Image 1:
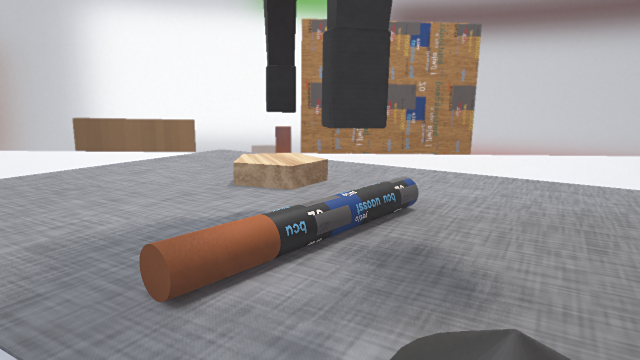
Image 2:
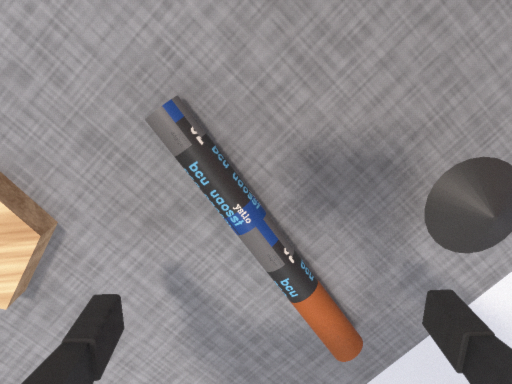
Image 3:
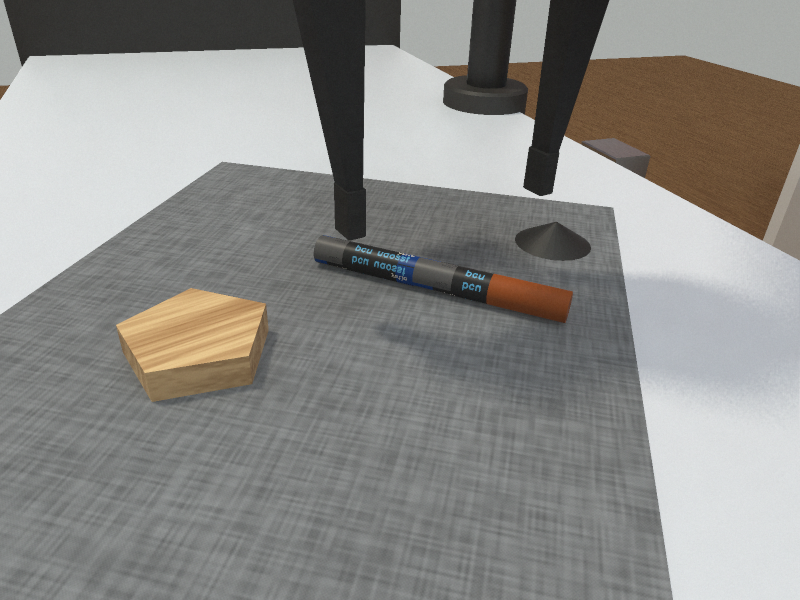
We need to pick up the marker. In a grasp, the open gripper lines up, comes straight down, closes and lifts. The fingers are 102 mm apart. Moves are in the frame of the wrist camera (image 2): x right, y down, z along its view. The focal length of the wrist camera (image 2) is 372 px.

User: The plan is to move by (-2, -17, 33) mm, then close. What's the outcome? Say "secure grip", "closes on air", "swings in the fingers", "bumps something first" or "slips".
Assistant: slips

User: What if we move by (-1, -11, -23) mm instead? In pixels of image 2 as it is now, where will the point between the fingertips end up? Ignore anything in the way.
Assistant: (276, 297)

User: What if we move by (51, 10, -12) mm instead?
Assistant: (444, 355)

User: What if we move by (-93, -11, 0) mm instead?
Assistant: (0, 276)

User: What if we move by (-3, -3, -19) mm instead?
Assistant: (267, 319)

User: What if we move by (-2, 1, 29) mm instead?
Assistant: (266, 290)

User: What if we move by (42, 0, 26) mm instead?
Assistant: (373, 289)
